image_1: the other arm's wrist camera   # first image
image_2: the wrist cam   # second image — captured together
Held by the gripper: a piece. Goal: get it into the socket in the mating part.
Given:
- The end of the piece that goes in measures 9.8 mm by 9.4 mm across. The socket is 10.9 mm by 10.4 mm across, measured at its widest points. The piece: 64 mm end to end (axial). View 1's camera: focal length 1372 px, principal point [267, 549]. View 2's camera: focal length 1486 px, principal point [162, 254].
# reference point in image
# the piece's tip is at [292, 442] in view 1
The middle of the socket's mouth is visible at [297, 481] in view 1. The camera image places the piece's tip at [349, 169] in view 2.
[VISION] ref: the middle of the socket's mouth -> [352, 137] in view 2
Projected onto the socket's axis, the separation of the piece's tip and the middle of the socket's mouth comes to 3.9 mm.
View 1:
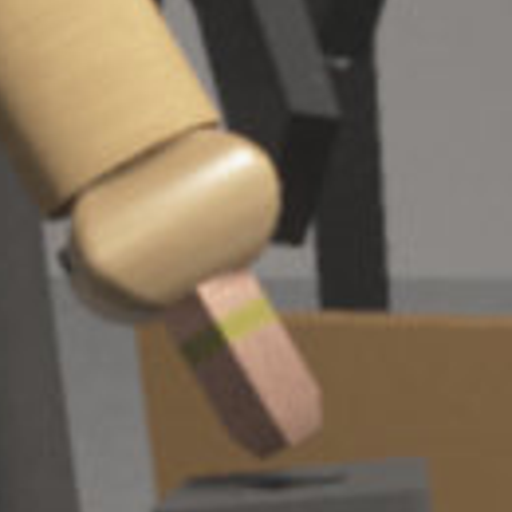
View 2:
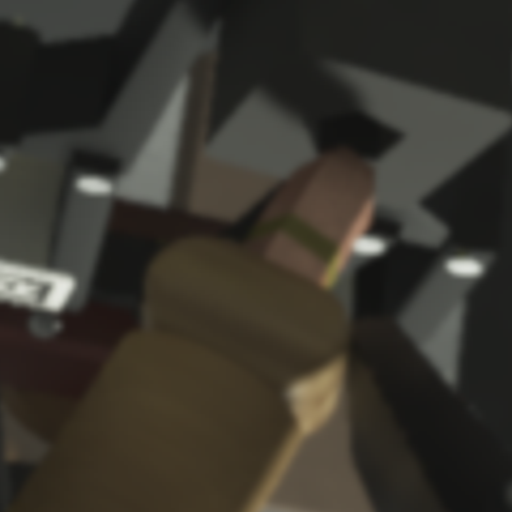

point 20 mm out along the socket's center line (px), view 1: [277, 278]
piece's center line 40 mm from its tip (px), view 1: [82, 84]
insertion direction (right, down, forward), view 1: [0.10, 0.98, 0.17]
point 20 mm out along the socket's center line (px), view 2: [340, 309]
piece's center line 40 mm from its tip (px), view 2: [162, 467]
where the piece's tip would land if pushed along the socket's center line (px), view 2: [351, 137]
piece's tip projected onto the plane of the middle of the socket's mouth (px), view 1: [296, 481]
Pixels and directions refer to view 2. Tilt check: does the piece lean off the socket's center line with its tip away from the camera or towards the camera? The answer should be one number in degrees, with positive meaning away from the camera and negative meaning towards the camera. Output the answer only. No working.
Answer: 11
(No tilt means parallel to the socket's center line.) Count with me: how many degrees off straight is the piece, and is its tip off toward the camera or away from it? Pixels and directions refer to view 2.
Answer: 11 degrees, away from the camera.
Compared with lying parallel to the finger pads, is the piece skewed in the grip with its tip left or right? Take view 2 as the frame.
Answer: right
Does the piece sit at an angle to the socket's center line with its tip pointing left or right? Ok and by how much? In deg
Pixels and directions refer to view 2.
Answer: right, 22 degrees
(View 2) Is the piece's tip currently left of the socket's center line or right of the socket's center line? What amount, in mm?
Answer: left, 0.1 mm
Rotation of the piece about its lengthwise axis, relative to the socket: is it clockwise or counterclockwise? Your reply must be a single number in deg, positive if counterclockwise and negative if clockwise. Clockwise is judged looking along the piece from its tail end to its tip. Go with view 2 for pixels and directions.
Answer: 21
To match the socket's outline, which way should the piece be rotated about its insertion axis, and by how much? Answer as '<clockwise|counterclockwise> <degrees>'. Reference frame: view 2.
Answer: clockwise 21
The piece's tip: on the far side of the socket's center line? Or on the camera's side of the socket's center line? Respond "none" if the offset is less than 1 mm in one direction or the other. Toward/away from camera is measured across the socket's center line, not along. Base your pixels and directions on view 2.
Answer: none
